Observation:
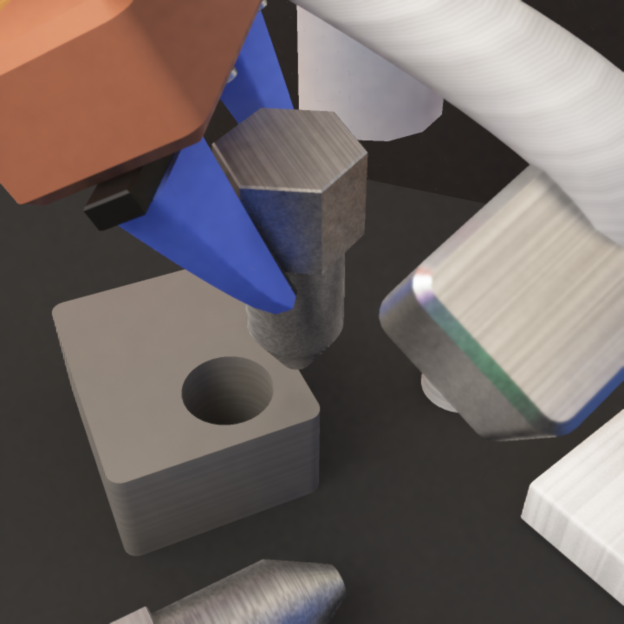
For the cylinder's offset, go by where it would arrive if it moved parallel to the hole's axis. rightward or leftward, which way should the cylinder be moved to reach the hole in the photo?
leftward

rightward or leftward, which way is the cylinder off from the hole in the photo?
rightward

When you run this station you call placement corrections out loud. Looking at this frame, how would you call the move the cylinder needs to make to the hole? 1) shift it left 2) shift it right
1

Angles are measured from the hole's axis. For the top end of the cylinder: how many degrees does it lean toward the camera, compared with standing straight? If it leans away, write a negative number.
+3°

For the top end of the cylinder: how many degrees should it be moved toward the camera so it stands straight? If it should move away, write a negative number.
-3°

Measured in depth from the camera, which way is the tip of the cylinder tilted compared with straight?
Away from the camera

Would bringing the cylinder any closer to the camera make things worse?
No

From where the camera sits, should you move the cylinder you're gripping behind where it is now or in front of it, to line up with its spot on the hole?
In front

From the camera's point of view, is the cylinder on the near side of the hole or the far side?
The far side.
